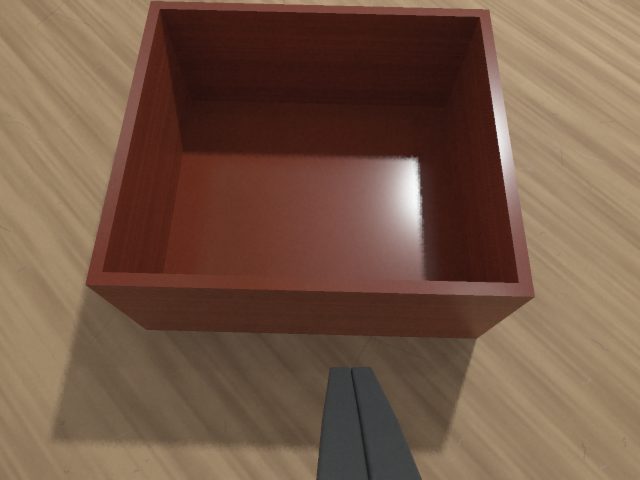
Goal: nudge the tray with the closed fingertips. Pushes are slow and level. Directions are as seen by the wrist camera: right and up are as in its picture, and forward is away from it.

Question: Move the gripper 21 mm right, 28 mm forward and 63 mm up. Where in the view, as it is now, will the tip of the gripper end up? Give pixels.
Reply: [406, 180]

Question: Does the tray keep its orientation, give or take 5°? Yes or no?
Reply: No
